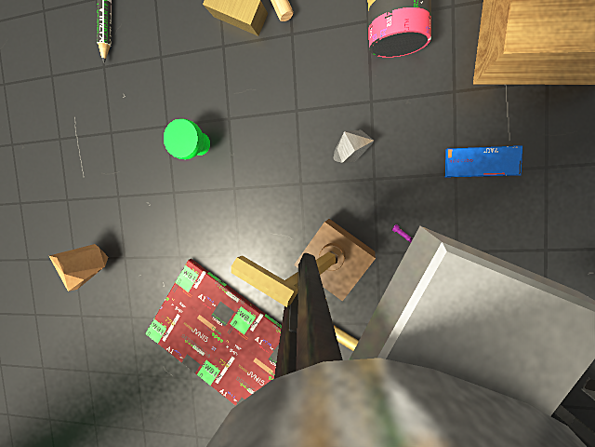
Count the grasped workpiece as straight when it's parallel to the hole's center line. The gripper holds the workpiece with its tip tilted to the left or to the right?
The tip is tilted to the right.
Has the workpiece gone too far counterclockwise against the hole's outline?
Yes
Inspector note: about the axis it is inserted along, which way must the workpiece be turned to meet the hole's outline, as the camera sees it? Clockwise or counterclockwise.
clockwise
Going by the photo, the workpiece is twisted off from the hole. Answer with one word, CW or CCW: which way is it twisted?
CCW
